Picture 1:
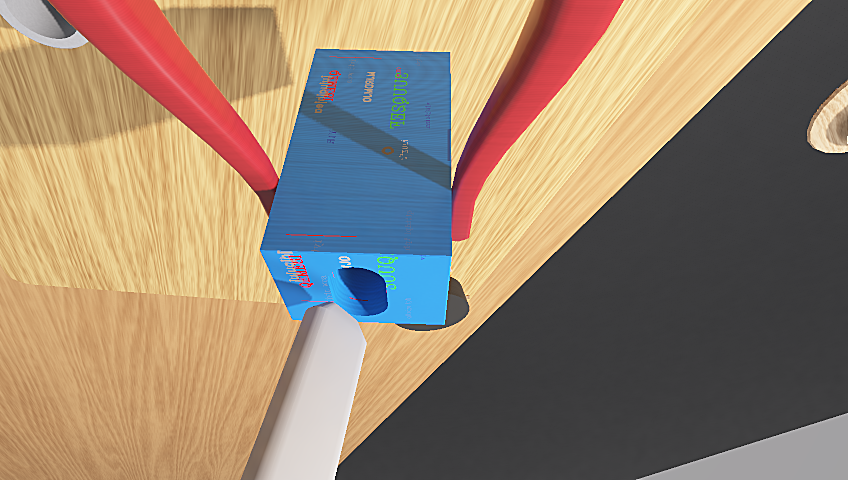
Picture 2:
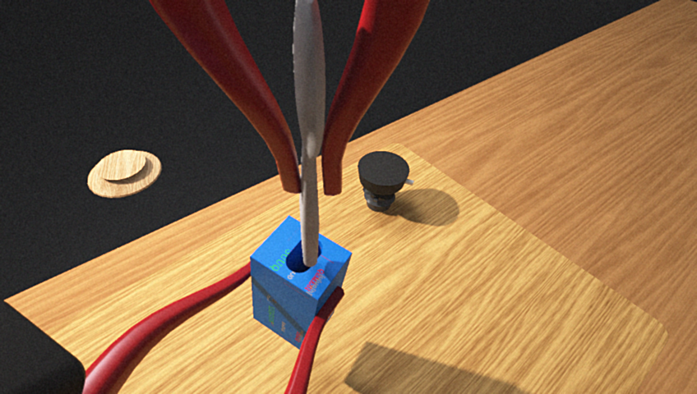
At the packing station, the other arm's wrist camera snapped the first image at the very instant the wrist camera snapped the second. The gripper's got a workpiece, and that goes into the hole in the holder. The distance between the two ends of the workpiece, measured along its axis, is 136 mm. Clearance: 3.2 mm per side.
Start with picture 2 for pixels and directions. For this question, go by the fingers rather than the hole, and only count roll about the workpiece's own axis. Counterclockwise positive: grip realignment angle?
-12.2°

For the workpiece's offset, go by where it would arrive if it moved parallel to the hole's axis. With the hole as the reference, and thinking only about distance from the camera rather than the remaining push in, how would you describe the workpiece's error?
Closer to the camera than the target

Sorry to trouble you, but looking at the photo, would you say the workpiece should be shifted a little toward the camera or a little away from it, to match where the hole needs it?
away

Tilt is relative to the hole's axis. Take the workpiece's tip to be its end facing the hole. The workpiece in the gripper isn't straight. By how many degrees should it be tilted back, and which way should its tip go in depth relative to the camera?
14.9°, tip toward the camera

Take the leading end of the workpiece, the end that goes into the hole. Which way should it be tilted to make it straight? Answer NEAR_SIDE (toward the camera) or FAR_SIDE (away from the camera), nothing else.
NEAR_SIDE

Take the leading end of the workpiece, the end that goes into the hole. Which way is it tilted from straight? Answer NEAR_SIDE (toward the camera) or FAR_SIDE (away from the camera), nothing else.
FAR_SIDE

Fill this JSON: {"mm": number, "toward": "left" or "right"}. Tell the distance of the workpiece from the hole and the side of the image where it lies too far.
{"mm": 2, "toward": "right"}

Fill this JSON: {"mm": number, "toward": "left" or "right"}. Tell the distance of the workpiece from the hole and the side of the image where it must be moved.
{"mm": 2, "toward": "left"}

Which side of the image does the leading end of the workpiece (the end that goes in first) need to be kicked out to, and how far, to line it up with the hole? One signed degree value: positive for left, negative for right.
2.9°

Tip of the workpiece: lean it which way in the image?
Left

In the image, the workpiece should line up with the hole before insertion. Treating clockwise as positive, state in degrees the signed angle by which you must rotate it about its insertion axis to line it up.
+40.8°

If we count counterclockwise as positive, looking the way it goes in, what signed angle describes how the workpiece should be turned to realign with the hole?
-40.8°
